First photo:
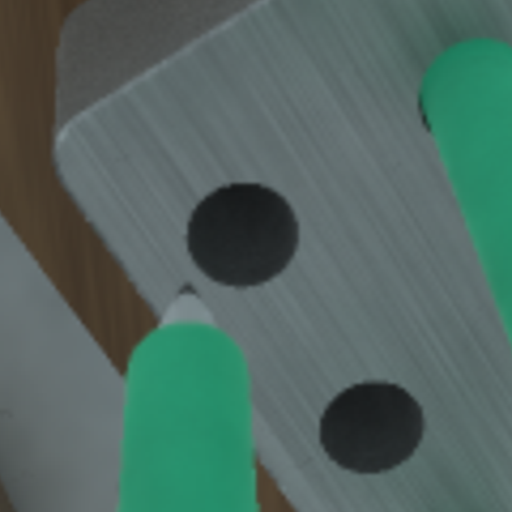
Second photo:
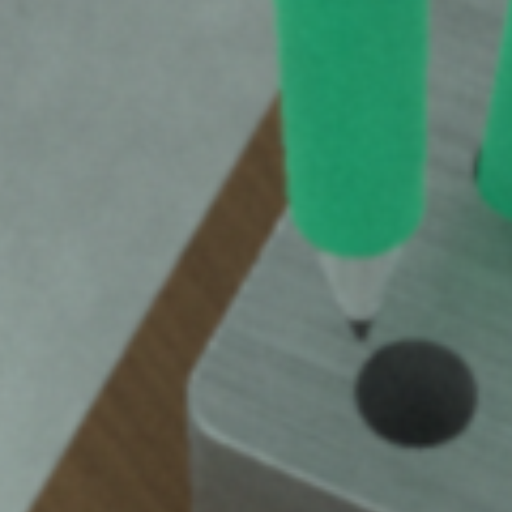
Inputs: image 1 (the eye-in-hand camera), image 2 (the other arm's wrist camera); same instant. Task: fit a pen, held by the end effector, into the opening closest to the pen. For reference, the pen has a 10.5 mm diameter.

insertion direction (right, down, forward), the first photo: [-0.04, -0.57, 0.82]
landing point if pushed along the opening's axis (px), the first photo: (182, 224)
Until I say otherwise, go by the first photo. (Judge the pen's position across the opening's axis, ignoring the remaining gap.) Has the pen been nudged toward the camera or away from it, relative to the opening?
Toward it
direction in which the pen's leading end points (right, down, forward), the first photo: [0.00, -0.51, 0.86]
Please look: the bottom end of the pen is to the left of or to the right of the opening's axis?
left
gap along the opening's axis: 14.8 mm
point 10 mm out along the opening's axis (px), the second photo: (424, 342)
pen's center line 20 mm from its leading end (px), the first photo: (187, 375)
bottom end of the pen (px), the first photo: (187, 288)
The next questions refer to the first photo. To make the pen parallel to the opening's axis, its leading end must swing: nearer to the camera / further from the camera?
nearer
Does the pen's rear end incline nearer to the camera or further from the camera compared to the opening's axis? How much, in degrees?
4° nearer
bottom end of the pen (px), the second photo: (360, 335)
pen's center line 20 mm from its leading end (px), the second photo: (357, 205)
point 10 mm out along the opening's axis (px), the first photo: (248, 278)
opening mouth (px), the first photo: (242, 235)
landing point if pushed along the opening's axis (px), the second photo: (352, 412)
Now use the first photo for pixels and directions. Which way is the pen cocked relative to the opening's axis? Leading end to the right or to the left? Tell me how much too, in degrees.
2° right
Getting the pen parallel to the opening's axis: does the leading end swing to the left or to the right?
left
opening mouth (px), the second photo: (416, 393)
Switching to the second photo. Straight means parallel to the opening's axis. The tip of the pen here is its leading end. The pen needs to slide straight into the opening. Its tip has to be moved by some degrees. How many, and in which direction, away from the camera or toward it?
2 degrees, away from the camera.
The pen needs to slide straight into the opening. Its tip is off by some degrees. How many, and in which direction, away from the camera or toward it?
2 degrees, toward the camera.
